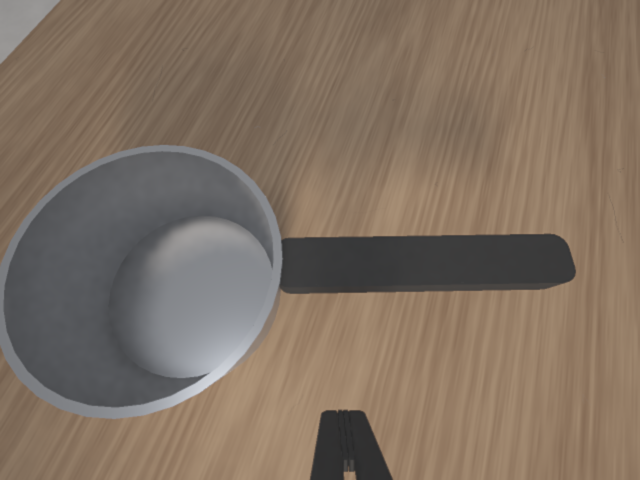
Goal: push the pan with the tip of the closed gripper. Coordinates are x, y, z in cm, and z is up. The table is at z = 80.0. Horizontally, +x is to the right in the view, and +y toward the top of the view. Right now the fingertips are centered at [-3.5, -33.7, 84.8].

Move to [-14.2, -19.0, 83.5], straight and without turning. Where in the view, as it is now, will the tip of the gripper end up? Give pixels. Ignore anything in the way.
[148, 125]

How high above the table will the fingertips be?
3.5 cm

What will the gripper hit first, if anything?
The pan
